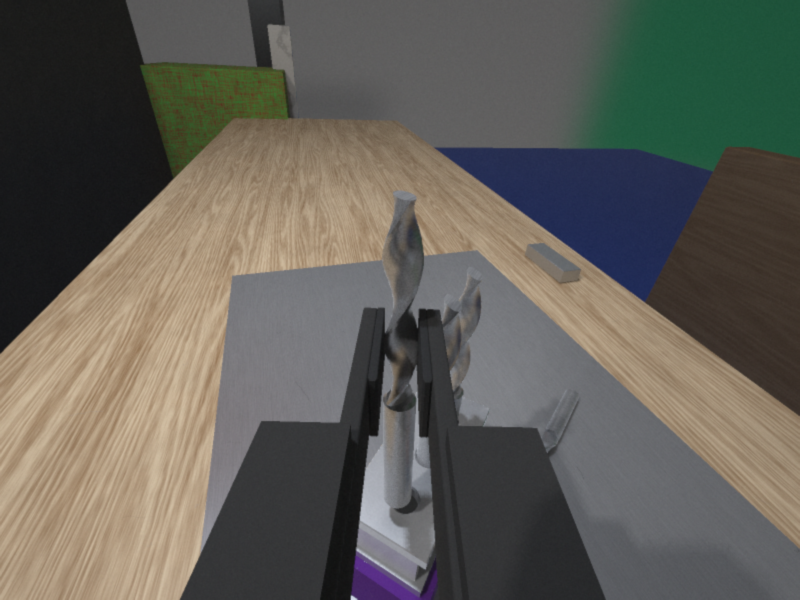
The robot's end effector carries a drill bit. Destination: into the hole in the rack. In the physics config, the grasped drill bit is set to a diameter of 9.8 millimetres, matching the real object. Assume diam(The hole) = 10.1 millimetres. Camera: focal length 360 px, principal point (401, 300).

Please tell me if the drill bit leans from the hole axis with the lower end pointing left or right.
right
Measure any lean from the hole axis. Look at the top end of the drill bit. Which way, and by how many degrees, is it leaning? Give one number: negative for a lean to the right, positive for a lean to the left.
+2°
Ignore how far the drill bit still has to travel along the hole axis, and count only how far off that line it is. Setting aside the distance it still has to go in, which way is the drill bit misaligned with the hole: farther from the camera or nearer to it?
Nearer
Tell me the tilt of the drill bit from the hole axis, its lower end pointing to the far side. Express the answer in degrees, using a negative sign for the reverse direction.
-5
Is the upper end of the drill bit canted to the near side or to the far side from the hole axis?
far side
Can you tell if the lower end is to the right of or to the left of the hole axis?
left
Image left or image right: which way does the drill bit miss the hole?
Image left
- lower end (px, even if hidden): (397, 496)
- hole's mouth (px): (405, 499)
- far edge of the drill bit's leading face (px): (398, 486)
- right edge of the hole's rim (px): (418, 500)
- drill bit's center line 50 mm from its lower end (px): (399, 388)
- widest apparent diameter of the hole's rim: 27 px
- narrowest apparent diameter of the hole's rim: 26 px
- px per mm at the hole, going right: 2.7
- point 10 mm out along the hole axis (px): (407, 484)
